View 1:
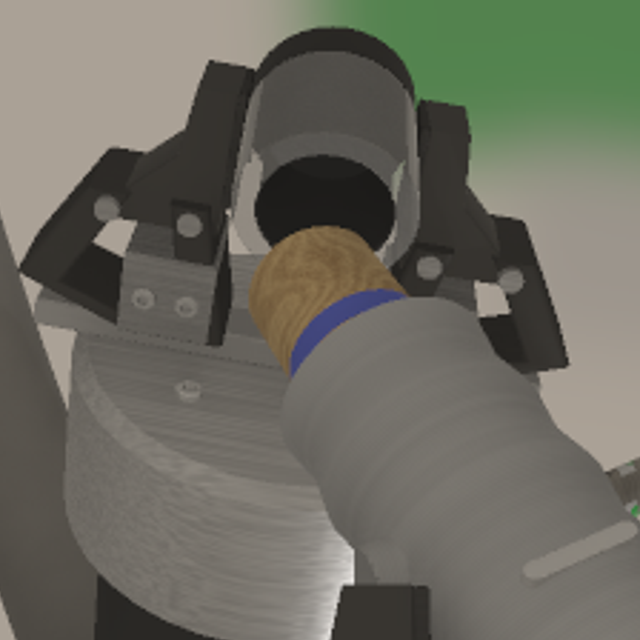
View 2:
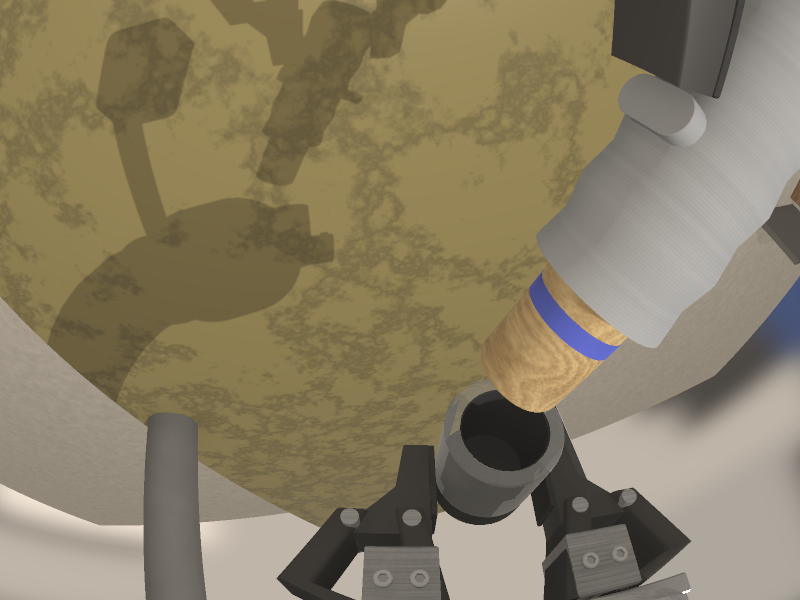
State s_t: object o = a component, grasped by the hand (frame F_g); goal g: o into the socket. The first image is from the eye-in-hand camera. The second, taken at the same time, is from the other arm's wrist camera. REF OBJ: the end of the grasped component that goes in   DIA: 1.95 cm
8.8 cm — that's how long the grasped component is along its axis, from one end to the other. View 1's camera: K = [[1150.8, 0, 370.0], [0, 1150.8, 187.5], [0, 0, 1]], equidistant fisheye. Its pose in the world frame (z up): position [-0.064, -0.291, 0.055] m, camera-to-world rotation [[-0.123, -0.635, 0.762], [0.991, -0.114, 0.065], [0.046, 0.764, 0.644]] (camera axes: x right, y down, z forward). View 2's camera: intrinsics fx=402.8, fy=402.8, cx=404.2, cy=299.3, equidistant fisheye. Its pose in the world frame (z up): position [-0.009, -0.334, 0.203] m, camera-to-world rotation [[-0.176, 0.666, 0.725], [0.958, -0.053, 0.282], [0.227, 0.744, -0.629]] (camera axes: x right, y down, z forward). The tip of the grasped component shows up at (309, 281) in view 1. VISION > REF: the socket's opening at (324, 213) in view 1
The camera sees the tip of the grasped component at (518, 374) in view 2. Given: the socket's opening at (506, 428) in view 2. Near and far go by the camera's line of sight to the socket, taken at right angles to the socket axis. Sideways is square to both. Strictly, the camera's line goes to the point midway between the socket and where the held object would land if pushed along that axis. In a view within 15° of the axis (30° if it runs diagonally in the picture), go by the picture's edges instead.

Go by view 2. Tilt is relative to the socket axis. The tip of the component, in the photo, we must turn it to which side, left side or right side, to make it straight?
right
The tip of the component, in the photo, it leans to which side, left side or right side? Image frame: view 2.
left
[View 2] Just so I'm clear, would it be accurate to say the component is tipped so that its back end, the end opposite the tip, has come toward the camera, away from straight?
No
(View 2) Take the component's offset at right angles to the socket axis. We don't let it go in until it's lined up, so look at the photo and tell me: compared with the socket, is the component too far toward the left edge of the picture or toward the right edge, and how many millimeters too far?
Toward the left edge, 2.5 mm
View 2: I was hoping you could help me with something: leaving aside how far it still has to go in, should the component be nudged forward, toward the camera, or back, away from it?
forward
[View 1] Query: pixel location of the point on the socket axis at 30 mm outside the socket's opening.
(315, 344)
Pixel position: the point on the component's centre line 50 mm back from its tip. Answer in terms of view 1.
(484, 527)
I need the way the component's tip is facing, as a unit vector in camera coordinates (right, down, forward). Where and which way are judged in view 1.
[-0.43, -0.50, 0.75]
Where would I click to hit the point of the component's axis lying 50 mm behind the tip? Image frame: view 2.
(690, 172)
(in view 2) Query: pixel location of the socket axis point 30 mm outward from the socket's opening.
(543, 349)
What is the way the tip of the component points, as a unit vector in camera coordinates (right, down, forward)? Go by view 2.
[-0.46, 0.71, 0.54]
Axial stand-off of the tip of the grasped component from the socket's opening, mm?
19.5 mm
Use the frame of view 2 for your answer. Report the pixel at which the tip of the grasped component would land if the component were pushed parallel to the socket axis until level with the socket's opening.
(498, 421)
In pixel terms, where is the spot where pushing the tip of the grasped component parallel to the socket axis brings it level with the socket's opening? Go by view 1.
(316, 201)
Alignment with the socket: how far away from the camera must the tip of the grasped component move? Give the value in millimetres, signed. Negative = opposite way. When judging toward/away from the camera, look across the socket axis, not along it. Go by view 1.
+2.2
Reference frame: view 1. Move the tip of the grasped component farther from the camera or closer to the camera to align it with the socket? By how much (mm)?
farther, 2.2 mm
